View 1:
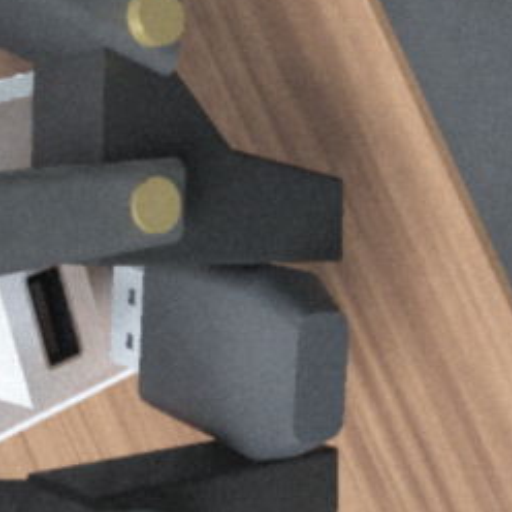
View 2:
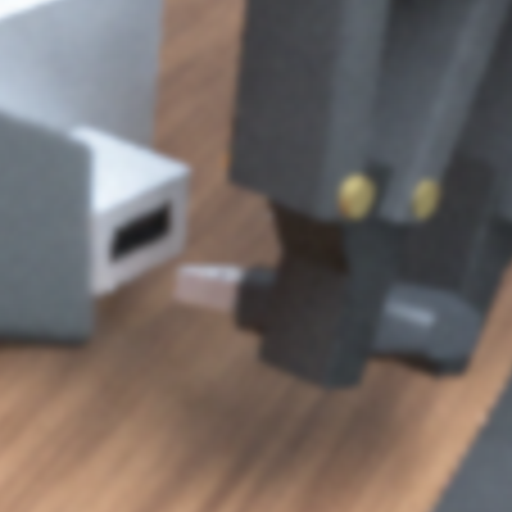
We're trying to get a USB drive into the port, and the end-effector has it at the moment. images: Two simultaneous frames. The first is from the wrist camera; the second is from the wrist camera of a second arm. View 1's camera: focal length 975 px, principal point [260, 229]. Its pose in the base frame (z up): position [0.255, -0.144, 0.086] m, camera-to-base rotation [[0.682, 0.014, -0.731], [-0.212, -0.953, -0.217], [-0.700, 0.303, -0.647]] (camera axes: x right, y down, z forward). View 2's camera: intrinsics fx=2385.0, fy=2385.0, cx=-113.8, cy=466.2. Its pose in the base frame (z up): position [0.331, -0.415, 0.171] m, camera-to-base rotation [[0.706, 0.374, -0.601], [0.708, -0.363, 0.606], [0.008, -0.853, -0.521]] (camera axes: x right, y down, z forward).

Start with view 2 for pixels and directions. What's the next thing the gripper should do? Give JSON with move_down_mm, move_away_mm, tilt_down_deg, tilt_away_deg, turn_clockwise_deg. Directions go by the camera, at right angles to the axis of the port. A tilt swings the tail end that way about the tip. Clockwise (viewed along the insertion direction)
{"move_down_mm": -3.3, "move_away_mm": -2.1, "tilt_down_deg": 9, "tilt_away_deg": 6, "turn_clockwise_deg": -18}
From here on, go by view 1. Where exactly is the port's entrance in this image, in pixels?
[53, 315]
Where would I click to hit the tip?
[127, 311]
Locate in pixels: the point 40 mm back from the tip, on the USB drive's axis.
[318, 376]
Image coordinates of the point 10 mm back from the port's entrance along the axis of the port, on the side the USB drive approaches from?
[96, 322]
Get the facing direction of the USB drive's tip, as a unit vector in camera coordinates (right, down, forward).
[-0.54, -0.08, 0.84]
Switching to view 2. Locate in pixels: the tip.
[202, 283]
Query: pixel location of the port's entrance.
[140, 232]
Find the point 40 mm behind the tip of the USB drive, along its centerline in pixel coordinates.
[451, 334]
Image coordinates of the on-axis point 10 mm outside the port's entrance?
[197, 255]
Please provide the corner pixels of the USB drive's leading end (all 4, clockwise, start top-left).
[177, 267], [231, 267], [227, 299], [172, 300]
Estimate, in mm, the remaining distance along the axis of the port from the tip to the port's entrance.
11 mm
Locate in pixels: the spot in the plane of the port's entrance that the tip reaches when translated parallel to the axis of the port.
[139, 257]
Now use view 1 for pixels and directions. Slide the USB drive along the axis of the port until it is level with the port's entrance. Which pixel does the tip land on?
[78, 305]
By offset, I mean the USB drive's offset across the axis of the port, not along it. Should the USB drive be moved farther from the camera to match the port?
No
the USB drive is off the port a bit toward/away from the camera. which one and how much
away, 3 mm
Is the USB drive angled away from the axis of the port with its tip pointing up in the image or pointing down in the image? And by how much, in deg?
up, 5 degrees
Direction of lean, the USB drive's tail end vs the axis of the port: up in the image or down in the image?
down
